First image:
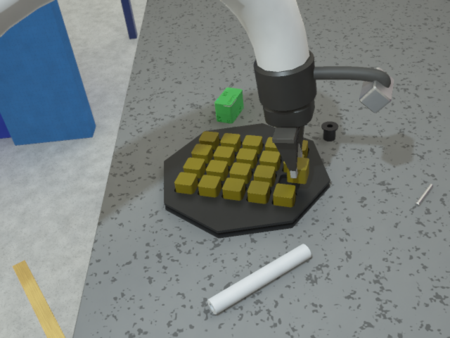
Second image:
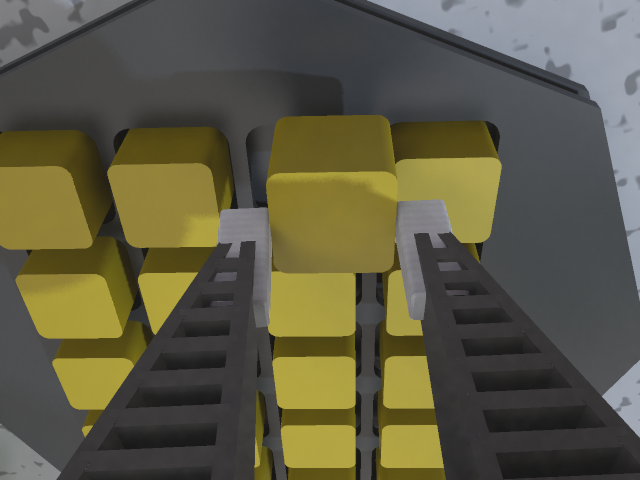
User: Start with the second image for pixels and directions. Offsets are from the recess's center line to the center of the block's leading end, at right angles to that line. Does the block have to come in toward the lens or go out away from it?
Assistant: out

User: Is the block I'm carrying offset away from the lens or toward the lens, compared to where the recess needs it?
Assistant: It's offset toward the lens.

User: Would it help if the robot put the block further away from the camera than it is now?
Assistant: Yes

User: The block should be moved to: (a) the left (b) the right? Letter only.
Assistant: a
